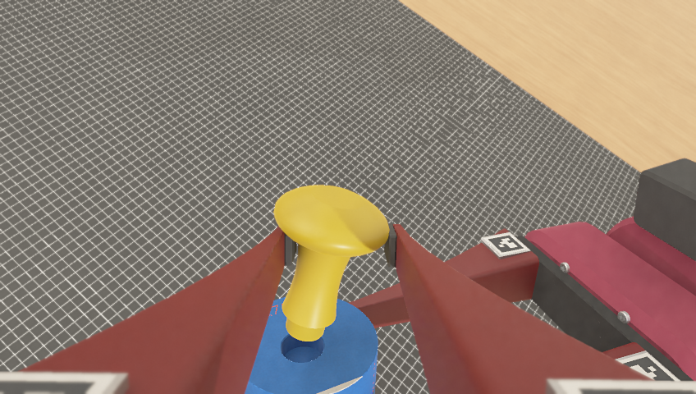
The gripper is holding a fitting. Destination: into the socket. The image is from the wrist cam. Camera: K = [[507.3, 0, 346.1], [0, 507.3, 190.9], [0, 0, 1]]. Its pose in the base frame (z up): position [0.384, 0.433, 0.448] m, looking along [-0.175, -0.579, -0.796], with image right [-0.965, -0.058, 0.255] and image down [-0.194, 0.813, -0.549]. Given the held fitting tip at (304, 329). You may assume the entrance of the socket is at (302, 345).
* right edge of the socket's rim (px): (323, 344)
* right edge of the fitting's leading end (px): (322, 331)
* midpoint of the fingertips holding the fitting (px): (340, 236)
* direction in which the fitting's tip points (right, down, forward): [-0.23, 0.90, 0.36]
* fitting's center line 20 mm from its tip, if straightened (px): (303, 278)
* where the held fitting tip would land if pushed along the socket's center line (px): (304, 349)
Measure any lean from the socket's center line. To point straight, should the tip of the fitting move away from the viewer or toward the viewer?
away
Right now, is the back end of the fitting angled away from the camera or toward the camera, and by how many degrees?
Away from the camera, 3.9 degrees
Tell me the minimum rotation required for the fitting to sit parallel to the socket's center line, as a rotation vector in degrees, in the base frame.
[-4, 11, 7]
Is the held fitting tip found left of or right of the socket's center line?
right
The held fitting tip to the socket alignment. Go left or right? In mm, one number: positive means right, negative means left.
-0.8
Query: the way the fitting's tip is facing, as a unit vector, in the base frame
[-0.01, 0.54, -0.84]
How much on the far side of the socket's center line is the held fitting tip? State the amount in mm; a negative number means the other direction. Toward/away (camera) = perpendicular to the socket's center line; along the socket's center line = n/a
-1.9
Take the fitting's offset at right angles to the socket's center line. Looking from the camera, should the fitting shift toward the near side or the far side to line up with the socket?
Far side
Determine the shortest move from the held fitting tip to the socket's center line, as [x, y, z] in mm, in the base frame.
[0.8, -1.5, -1.1]
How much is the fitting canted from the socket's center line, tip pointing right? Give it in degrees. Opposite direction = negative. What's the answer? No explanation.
-12.8
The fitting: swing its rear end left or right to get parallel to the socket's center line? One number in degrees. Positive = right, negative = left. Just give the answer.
-12.8
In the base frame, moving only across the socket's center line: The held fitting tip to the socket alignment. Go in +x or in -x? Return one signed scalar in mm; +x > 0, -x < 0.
0.8
